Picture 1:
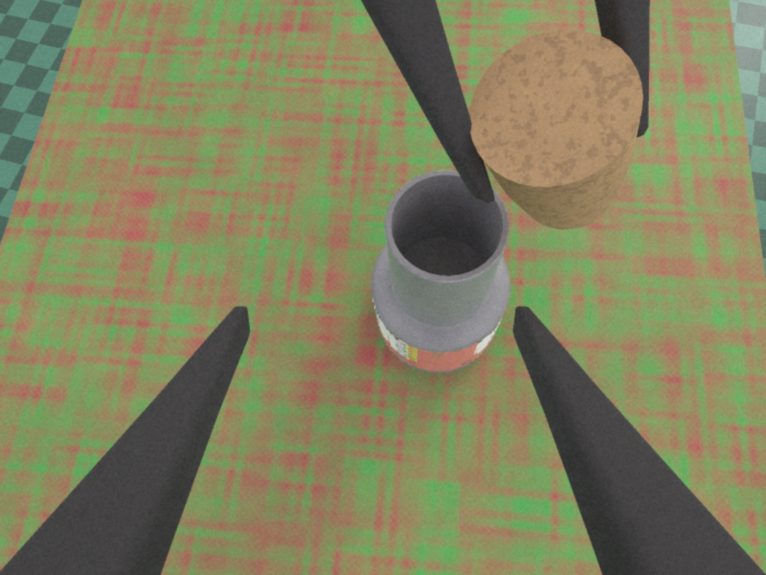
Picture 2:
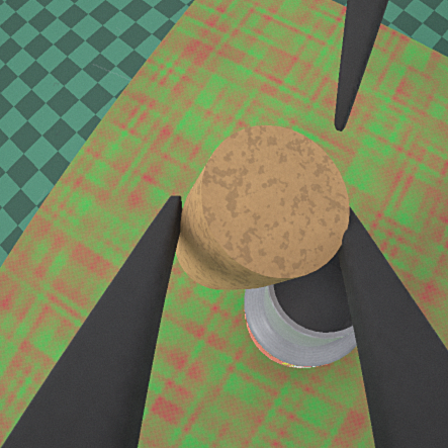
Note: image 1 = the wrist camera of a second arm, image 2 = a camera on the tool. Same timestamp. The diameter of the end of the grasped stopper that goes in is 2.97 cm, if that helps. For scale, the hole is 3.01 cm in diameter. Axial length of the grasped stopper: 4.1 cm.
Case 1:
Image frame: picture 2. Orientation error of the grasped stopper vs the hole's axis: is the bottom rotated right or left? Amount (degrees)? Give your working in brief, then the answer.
Bottom at (219, 244)
30 mm back along its center line: (259, 214)
If it were straight, that would be at (211, 210)
The difference has a component of 47.8 px right
At about 4.71 px/mm, that's 47.8 / 4.71 = 10.1 mm
Its back end leans asin(10.1 / 30) = 20° that way, so its bottom points left
=> left, 20 deg

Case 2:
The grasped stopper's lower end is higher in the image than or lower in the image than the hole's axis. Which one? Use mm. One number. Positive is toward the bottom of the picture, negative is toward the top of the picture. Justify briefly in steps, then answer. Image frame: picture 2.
Bottom at (219, 244), hole at (326, 279)
Gap along the axis ≈ 10.9 mm
Pushed straight in, it lands at (221, 253)
Its miss has a component of 26.4 px toward the top of the picture
Scale that way ≈ 3.46 px/mm
Offset = 26.4 / 3.46 = 7.6 mm
=> -7.6

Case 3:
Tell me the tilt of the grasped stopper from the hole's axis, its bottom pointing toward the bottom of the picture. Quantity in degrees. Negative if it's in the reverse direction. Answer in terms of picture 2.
0
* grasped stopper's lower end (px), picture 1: (567, 182)
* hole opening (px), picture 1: (446, 223)
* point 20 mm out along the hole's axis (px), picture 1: (450, 186)
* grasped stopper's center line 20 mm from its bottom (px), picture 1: (560, 151)
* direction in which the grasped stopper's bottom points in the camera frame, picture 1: [0.36, 0.18, 0.91]
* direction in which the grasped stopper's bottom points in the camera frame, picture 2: [-0.34, 0.32, 0.88]
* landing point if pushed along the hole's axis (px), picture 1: (557, 203)
